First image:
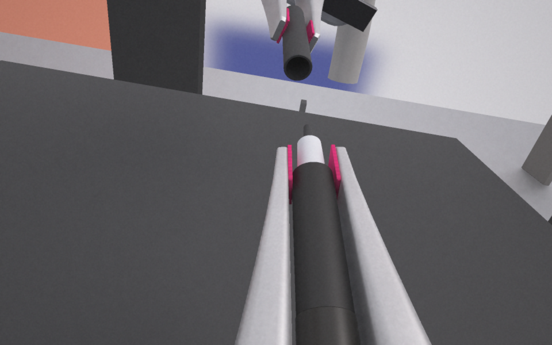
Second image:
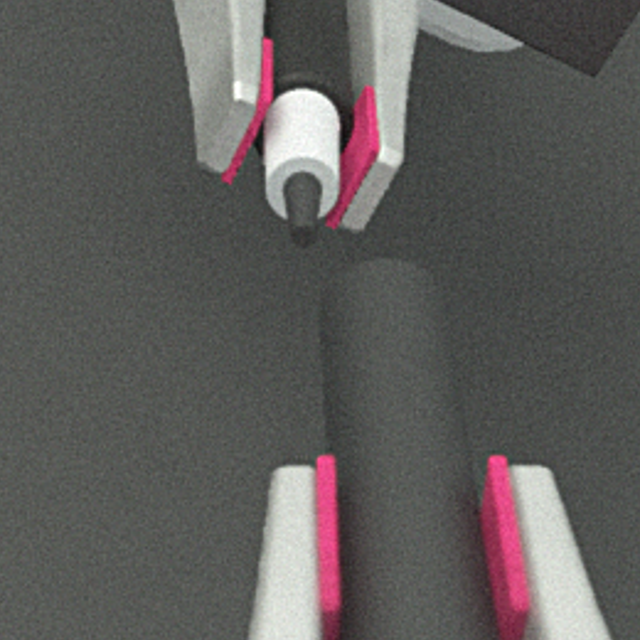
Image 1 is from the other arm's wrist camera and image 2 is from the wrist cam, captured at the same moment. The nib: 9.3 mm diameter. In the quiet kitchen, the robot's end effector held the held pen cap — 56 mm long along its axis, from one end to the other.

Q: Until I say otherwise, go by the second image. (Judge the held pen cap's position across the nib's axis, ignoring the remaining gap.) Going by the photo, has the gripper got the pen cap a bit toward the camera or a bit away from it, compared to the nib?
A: A bit toward the camera, 7.4 mm.
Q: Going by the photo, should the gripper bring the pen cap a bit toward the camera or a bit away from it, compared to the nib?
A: A bit away from the camera, 7.4 mm.
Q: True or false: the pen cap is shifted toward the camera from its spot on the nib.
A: True
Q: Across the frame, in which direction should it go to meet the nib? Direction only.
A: left
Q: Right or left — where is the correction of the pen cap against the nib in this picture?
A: Left
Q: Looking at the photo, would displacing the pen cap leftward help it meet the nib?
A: Yes
